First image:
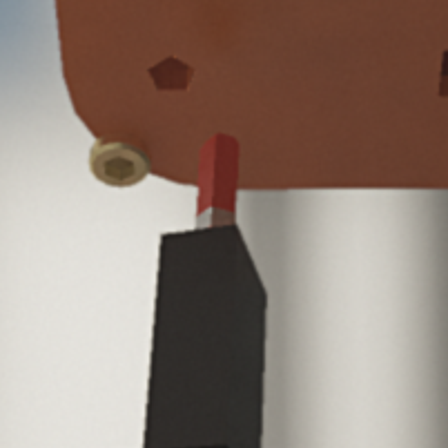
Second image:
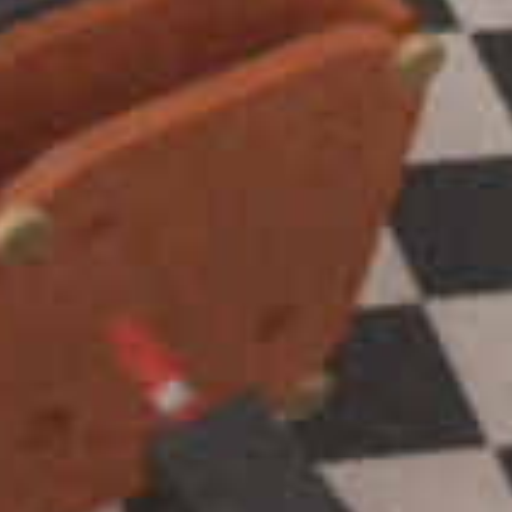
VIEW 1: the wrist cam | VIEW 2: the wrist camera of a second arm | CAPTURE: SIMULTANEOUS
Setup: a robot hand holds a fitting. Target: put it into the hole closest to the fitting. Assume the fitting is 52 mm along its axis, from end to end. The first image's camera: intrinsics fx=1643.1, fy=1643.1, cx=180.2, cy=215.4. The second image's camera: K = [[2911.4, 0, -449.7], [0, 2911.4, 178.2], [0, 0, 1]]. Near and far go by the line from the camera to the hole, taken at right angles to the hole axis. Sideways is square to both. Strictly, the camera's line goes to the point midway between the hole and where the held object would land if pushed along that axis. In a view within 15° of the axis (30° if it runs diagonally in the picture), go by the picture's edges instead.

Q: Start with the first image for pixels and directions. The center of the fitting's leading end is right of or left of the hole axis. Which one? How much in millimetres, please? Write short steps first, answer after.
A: Tip at (221, 141), hole at (172, 75)
Gap along the axis ≈ 7.8 mm
Pushed straight in, it lands at (222, 91)
Its miss has a component of 50.6 px right
Scale that way ≈ 9.44 px/mm
Offset = 50.6 / 9.44 = 5.4 mm
So: right, 5.4 mm

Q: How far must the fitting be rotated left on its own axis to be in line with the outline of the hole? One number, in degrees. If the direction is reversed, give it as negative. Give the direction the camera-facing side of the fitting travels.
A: -14

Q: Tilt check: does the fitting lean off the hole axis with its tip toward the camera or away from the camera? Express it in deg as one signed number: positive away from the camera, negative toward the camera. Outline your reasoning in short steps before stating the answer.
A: If it were straight, the fitting would be seen about 43° from end-on
It's seen about 51° from end-on
Its tail end leans 51 - 43 = 8° away from the camera, so its tip points toward the camera
So: -8

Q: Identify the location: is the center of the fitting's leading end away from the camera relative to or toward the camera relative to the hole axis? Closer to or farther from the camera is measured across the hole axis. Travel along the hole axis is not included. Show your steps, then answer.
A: The first image: tip at (221, 141), hole at (172, 75)
The second image: tip at (117, 325), hole at (96, 230)
Let g be the gap along the axis, d the offset away from the first image's camera, and s the offset to the right in the first image
s ≈ 5.4 mm
In the first image it looks 6.6 mm out along the axis: 0.65 g + 0.76 d - 0.02 s = 6.6
In the second image it looks 8.2 mm out along the axis: 0.88 g - 0.29 d + 0.38 s = 8.2
Solving: g = 7.7 mm, d = 2.2 mm
So: away

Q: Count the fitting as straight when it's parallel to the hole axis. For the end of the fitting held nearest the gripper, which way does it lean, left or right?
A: left

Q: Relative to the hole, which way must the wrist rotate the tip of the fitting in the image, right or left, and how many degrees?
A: Left, 2 degrees

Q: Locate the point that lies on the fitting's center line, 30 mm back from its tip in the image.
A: (207, 394)

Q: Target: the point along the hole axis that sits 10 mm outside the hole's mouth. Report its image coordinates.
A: (169, 140)

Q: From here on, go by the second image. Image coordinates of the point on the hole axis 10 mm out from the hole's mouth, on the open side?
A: (158, 296)

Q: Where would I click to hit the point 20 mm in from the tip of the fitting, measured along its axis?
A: (224, 468)

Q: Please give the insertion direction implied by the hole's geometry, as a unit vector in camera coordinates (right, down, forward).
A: [-0.50, -0.63, 0.59]

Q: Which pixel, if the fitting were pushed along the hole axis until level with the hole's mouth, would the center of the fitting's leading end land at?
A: (69, 274)

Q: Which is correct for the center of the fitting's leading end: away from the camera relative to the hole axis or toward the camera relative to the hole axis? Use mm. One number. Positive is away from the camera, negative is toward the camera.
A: +3.0

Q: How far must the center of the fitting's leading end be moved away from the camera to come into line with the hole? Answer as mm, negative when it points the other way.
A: -3.0

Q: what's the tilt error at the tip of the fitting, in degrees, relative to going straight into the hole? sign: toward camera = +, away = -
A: -6°

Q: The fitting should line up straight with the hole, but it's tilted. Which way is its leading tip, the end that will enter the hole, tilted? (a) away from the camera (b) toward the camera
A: a
